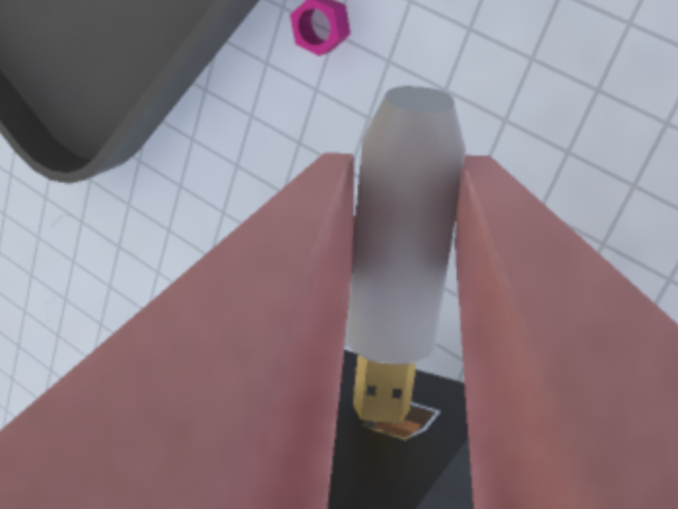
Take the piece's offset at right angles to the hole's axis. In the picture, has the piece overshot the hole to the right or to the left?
It has overshot to the left.
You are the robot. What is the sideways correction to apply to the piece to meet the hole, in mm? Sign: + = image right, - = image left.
+2.3 mm
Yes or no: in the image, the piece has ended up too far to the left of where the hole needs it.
Yes
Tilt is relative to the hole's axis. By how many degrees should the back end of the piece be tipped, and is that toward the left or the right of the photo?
5°, toward the left.
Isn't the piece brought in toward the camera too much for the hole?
No
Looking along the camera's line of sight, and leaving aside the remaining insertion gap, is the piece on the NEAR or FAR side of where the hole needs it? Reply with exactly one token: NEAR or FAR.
FAR
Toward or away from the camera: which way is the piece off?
Away from the camera
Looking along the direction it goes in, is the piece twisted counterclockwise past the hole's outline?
Yes.
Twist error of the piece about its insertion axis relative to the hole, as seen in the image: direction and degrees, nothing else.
counterclockwise 25°
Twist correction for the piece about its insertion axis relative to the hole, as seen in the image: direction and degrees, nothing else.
clockwise 25°
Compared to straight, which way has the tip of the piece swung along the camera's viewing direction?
Away from the camera
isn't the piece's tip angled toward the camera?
no
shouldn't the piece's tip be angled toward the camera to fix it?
yes
